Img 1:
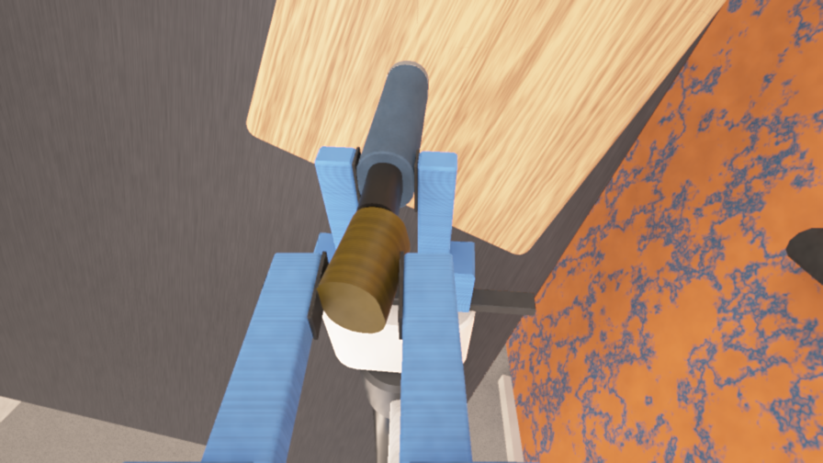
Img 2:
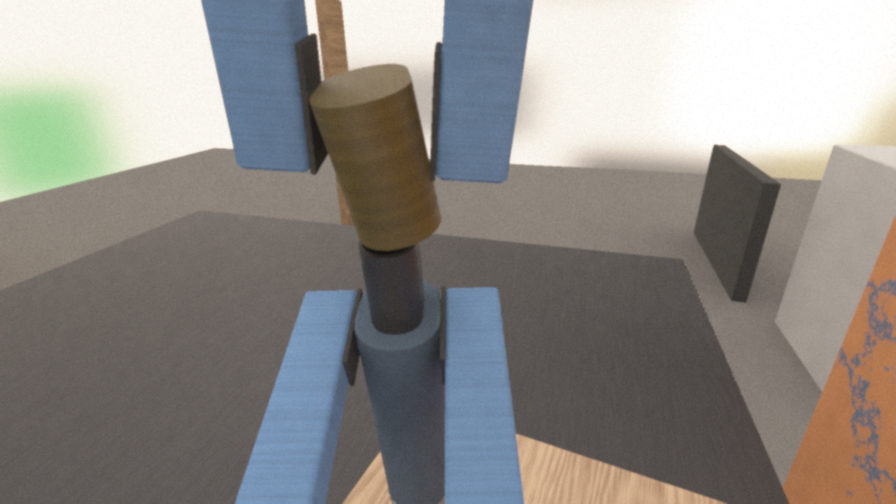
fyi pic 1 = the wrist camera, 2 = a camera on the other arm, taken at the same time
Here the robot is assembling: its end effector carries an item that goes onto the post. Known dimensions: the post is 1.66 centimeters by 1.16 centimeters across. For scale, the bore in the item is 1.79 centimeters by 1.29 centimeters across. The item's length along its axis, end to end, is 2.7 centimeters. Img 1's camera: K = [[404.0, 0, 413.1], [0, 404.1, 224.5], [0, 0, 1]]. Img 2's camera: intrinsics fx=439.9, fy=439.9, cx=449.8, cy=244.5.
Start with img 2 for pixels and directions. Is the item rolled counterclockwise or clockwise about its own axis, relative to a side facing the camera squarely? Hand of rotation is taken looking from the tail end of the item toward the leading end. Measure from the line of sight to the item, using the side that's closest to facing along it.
clockwise
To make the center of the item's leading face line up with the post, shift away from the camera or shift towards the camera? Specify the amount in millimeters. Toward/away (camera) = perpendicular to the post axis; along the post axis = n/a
away, 0.5 mm
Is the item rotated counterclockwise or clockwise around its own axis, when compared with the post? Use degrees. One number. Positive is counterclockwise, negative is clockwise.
10
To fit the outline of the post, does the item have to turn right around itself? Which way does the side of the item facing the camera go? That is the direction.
no
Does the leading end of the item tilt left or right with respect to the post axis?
right
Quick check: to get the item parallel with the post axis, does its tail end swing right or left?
right
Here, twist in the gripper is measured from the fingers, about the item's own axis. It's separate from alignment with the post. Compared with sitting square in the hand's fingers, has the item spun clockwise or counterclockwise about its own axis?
counterclockwise
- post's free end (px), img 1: [375, 224]
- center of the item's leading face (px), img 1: [381, 234]
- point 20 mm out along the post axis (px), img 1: [363, 276]
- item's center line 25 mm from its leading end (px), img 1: [353, 304]
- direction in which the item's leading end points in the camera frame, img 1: [0.23, -0.69, 0.69]
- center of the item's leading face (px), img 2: [398, 218]
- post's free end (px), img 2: [389, 233]
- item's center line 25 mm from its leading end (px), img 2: [363, 92]
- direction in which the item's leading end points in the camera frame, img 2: [0.17, 0.79, 0.59]
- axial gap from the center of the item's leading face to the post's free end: 3.8 mm
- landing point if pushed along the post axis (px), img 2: [400, 233]
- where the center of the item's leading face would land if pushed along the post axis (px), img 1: [383, 225]
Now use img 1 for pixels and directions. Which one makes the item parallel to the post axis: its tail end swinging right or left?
right
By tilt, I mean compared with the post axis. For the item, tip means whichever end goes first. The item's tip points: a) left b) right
b
